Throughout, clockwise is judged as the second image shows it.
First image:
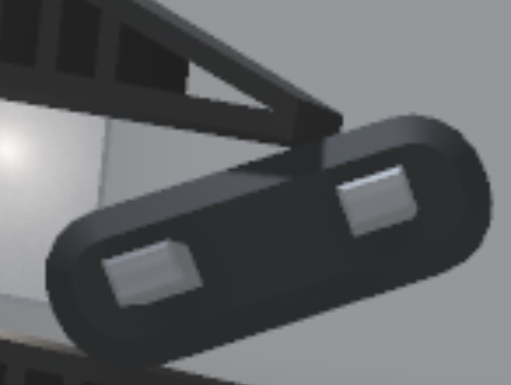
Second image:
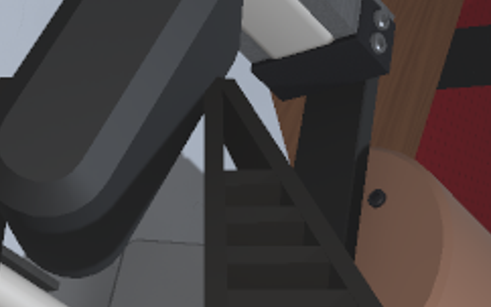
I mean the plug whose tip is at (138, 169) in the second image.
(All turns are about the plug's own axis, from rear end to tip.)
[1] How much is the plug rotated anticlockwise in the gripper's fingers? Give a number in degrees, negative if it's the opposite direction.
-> -29

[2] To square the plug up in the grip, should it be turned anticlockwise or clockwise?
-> Anticlockwise
